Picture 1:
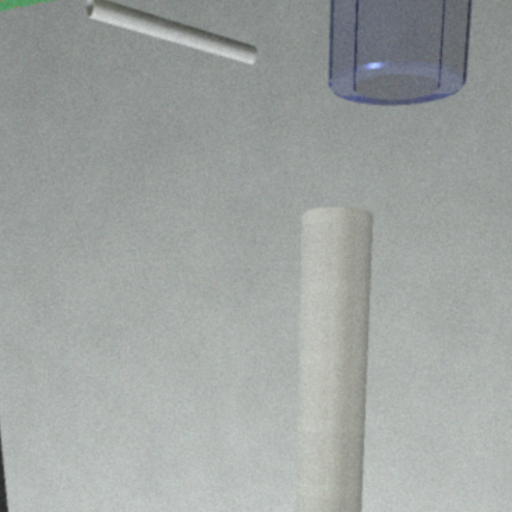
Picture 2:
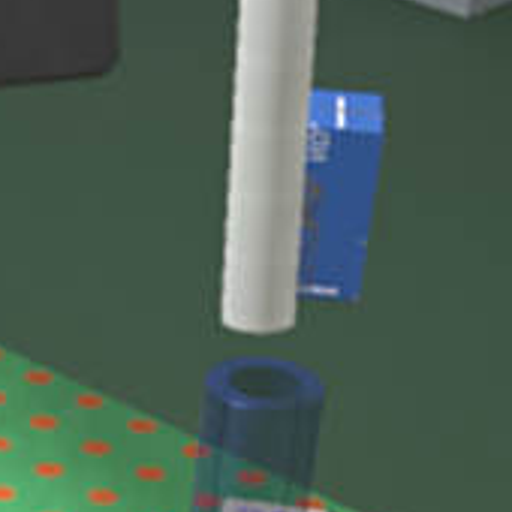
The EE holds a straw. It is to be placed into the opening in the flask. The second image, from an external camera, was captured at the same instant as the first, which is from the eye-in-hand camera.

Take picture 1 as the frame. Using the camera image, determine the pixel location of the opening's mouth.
(396, 87)
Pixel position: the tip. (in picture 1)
(337, 215)
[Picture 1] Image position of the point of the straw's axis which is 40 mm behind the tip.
(329, 491)
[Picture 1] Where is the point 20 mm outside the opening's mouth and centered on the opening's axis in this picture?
(388, 252)
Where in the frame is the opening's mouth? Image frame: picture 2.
(265, 382)
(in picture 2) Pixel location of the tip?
(257, 319)
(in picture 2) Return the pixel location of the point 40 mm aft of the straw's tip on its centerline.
(275, 49)
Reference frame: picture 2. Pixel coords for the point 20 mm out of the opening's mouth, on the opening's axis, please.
(281, 260)
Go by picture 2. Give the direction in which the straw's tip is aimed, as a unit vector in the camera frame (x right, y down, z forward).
[0.03, 0.90, 0.44]
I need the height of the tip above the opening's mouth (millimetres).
14.6 mm
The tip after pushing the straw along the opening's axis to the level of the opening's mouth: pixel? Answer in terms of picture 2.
(246, 408)
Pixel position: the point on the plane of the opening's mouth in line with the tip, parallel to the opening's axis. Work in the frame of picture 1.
(340, 101)
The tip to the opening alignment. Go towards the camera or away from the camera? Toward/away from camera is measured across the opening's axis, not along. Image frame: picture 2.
Away
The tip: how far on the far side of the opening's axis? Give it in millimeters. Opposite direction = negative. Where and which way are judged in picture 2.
-9.2
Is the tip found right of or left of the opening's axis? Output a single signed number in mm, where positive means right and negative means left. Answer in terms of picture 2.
-2.2
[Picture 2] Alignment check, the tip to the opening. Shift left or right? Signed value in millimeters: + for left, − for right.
-2.2
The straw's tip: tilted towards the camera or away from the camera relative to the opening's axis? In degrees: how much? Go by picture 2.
Towards, 5 degrees
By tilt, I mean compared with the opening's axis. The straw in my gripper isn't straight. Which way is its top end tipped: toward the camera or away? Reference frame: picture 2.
Away from the camera.
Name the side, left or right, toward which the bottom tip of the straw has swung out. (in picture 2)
right
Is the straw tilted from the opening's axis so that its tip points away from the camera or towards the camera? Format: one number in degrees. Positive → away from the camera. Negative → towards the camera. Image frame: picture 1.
6
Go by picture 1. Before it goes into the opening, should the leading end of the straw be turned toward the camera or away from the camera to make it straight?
toward
